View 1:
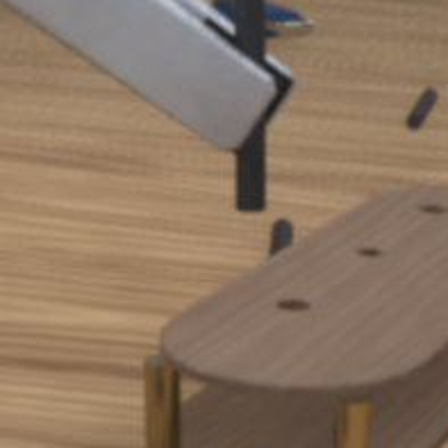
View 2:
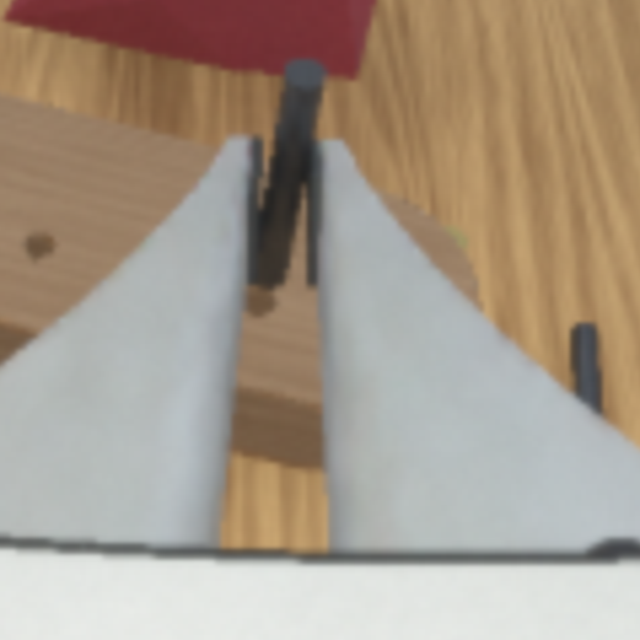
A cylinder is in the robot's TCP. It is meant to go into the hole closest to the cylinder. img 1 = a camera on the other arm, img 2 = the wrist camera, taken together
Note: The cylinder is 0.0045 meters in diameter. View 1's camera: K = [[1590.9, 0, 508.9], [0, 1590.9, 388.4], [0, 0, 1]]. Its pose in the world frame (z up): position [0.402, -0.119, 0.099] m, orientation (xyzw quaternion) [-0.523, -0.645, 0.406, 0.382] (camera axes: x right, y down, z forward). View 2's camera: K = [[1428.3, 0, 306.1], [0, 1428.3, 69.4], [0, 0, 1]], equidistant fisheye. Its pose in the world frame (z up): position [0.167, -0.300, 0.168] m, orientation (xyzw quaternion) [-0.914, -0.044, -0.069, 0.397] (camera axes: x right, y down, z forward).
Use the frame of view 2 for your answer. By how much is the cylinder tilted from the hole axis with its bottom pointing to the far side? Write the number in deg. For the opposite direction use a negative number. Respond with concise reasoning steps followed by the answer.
If it were straight, the cylinder would be seen about 39° from end-on
It's seen about 38° from end-on
Its top leans 39 - 38 = 1° to the near side, so its bottom points to the far side
Answer: 1
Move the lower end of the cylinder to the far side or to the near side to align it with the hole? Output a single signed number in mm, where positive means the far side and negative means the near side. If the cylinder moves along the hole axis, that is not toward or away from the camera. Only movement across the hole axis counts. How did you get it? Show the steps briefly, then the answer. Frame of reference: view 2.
View 2: bottom at (269, 274), hole at (256, 300)
View 1: bottom at (250, 209), hole at (293, 305)
Let g be the gap along the axis, d the offset away from view 2's camera, and s the offset to the right in view 2
s ≈ 0.8 mm
In view 2 it looks 3.4 mm out along the axis: 0.62 g + 0.79 d = 3.4
In view 1 it looks 14.1 mm out along the axis: 0.94 g - 0.13 d - 0.31 s = 14.1
Solving: g = 14.3 mm, d = -6.9 mm
Answer: 6.9
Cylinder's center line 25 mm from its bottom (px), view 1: (249, 38)
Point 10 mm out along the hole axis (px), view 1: (294, 242)
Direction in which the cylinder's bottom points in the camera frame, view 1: [-0.05, 0.94, 0.35]
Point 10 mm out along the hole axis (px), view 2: (267, 253)
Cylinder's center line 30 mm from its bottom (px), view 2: (299, 107)
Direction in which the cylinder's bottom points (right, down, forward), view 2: [-0.13, 0.71, 0.69]
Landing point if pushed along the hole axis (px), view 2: (253, 342)
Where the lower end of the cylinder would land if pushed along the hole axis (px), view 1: (249, 299)
